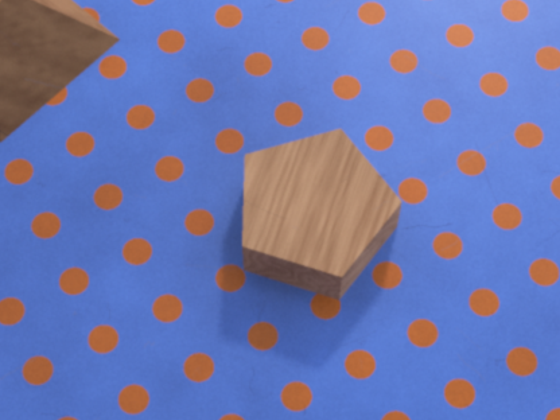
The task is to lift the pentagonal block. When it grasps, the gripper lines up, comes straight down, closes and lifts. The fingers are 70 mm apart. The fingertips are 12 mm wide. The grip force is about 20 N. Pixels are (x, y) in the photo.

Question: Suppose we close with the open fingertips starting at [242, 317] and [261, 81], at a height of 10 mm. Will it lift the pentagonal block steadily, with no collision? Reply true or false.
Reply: true
